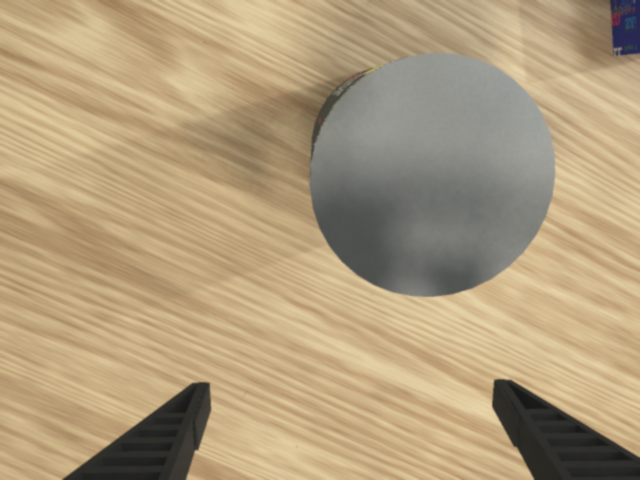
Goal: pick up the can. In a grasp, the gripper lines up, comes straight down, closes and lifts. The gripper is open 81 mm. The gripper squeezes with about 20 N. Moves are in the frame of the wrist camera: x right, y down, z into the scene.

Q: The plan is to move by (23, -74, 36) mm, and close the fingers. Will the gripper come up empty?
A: No.

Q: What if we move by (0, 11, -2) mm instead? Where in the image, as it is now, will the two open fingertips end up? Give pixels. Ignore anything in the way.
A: (209, 436) and (494, 433)

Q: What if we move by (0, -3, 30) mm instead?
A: (227, 362) and (466, 359)
